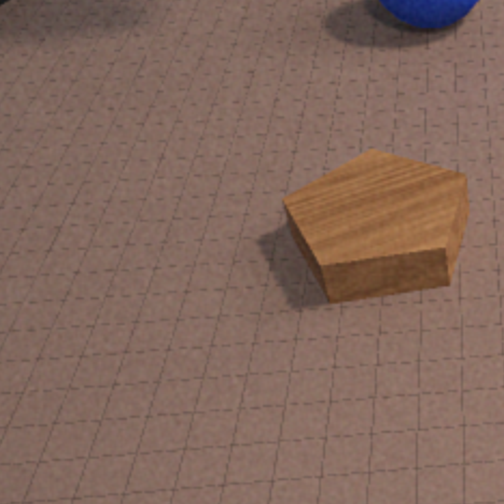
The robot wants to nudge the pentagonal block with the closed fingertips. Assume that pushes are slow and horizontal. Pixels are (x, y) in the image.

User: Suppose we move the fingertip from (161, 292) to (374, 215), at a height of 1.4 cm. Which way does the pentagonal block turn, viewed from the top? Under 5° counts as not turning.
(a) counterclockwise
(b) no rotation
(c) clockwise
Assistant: b
